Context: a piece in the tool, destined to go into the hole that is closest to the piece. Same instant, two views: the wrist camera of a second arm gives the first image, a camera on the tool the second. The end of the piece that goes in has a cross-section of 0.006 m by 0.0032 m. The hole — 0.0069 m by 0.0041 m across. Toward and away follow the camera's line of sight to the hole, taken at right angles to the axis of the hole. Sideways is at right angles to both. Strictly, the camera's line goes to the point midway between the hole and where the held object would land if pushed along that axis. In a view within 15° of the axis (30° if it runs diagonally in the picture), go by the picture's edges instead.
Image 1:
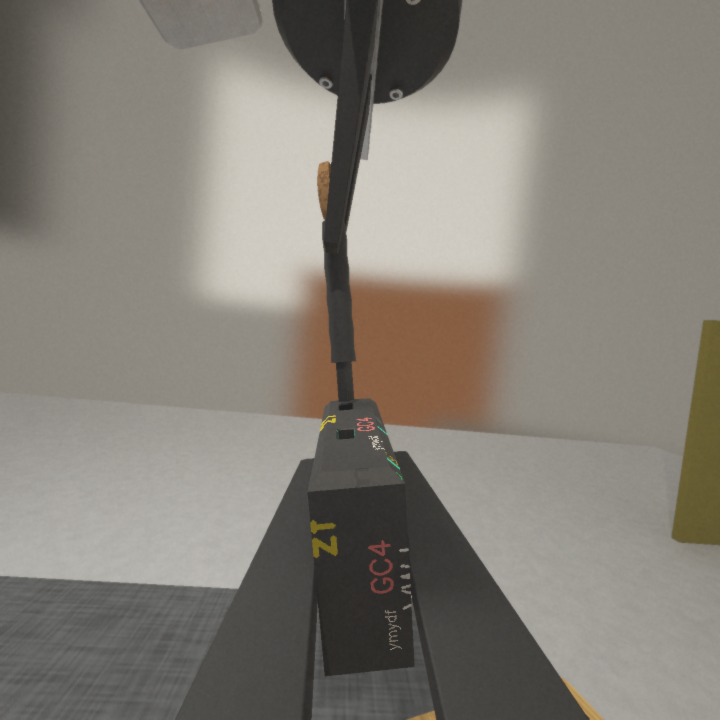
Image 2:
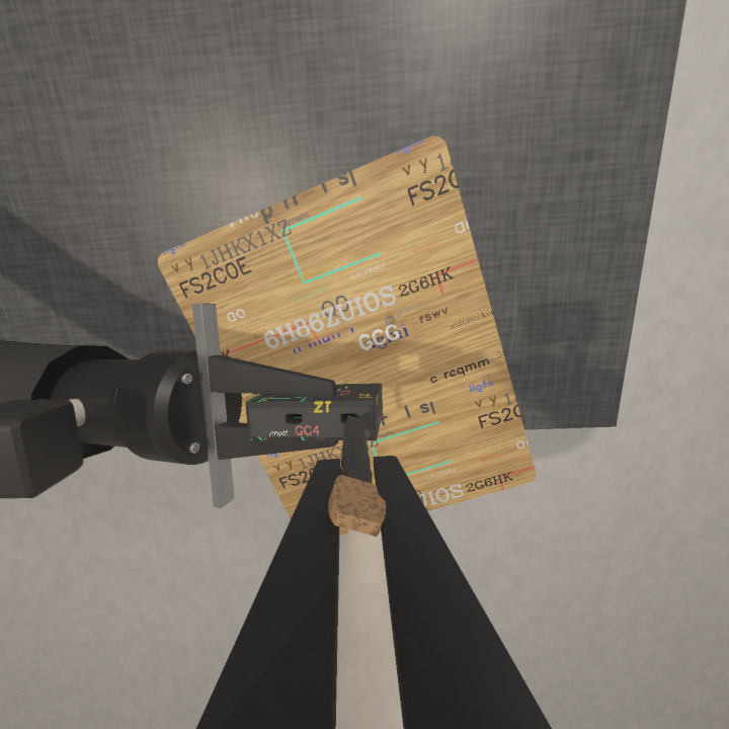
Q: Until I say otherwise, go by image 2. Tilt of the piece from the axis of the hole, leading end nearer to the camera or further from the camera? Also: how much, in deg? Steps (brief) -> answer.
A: Leading end at (354, 420)
50 mm back along its center line: (356, 475)
If it were straight, that would be at (324, 476)
The difference has a component of 14.9 px nearer to the camera
At about 3.51 px/mm, that's 14.9 / 3.51 = 4.2 mm
Its back end leans asin(4.2 / 50) = 5° that way, so its leading end points further from the camera
=> 5 deg further

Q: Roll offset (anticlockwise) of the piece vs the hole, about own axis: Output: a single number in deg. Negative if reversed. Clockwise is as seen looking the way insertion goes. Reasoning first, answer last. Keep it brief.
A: Across its leading end, its midline runs from (346, 418) to (361, 423)
Matched to the hole, that would run from (346, 421) to (361, 420)
So it's rolled about 20° clockwise
=> -20

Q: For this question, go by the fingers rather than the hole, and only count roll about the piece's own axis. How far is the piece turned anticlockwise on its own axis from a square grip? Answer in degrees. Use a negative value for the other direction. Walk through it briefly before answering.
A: Across its leading end, its midline runs from (346, 418) to (361, 423)
Square in the fingers, that would run from (346, 421) to (361, 420)
So it's rolled about 20° clockwise
=> -20
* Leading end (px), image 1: (346, 400)
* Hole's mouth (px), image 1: (345, 406)
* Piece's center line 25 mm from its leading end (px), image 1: (340, 319)
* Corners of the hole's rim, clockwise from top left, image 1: (339, 404), (352, 403), (352, 409), (338, 410)
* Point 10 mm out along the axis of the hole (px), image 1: (343, 373)
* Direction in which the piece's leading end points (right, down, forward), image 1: [0.07, 1.00, -0.03]
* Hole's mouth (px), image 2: (349, 418)
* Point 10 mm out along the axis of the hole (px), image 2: (344, 426)
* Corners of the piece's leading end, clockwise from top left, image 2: (348, 415), (362, 419), (359, 426), (345, 422)
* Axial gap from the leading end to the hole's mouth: 1.3 mm
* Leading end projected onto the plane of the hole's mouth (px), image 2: (354, 419)
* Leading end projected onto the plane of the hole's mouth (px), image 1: (346, 404)
